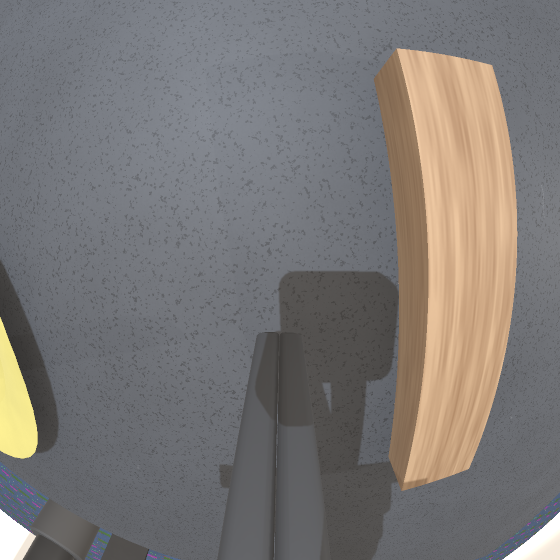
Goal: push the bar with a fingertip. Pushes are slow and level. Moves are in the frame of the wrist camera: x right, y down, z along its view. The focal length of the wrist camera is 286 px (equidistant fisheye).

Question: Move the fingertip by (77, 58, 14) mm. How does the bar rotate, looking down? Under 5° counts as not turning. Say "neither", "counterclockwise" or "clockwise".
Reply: counterclockwise
